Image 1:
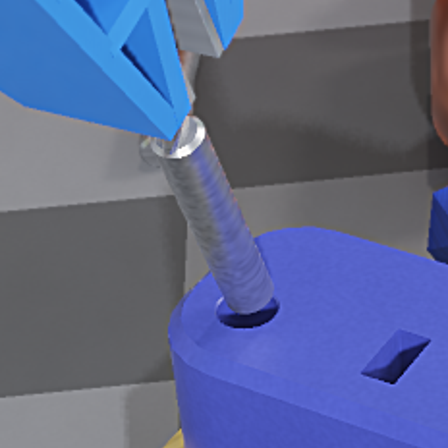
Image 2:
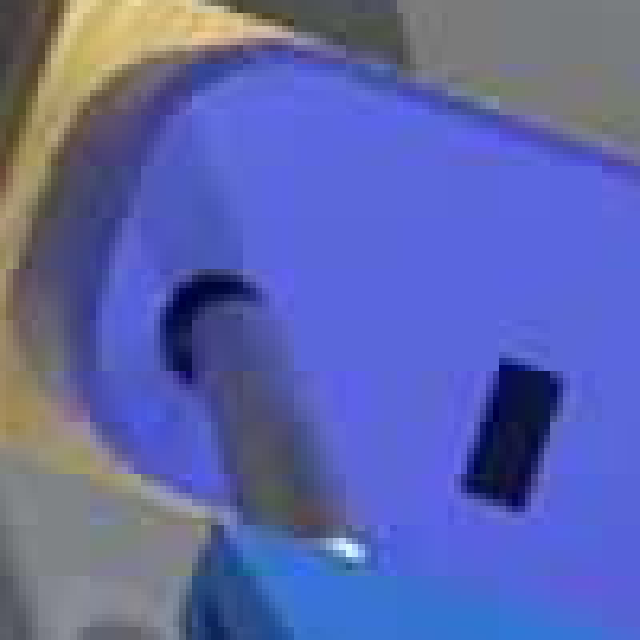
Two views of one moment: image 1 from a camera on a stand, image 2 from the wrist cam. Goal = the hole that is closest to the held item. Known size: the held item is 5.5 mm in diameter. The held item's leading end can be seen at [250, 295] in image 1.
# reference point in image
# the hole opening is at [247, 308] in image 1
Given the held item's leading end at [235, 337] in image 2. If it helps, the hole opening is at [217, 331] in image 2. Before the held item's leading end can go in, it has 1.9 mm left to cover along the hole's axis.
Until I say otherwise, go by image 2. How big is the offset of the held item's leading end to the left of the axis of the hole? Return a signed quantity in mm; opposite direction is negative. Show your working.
Leading end at [235, 337], hole at [217, 331]
Gap along the axis ≈ 1.9 mm
Pushed straight in, it lands at [227, 333]
Its miss has a component of 9.9 px to the right
Scale that way ≈ 16.7 px/mm
Offset = 9.9 / 16.7 = 0.6 mm
Final answer: -0.6

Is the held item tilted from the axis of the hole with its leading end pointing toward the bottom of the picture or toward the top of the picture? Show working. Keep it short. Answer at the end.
Leading end at [235, 337]
20 mm back along its center line: [290, 504]
If it were straight, that would be at [333, 376]
The difference has a component of 131.1 px toward the bottom of the picture
At about 20.21 px/mm, that's 131.1 / 20.21 = 6.5 mm
Its rear end leans asin(6.5 / 20) = 19° that way, so its leading end points toward the top of the picture
Final answer: up
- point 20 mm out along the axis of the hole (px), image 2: [311, 369]
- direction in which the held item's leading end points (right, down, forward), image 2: [0.00, -0.27, 0.96]
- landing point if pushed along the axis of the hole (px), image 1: [251, 309]
